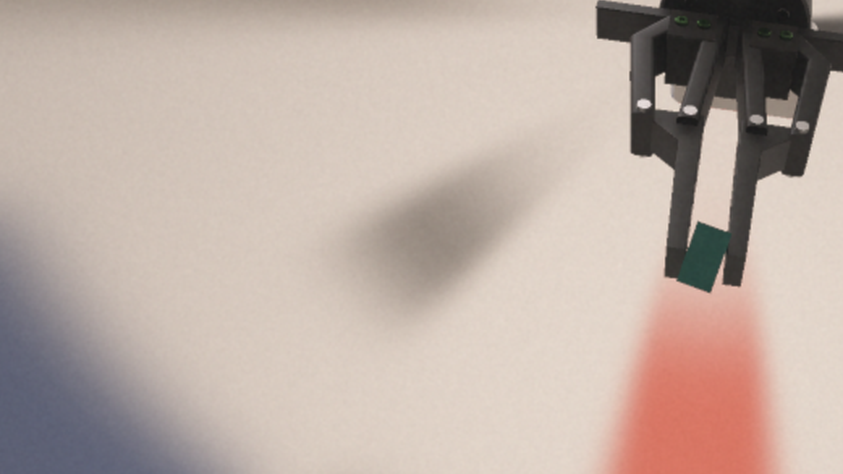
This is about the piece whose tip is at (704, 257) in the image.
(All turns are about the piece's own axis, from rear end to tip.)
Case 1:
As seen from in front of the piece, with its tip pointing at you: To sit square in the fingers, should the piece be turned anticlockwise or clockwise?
anticlockwise

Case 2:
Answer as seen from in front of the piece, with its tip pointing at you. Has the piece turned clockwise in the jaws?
yes

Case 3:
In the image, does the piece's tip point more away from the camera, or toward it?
toward

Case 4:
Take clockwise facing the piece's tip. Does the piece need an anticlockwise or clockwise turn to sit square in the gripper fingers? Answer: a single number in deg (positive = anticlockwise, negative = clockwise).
12
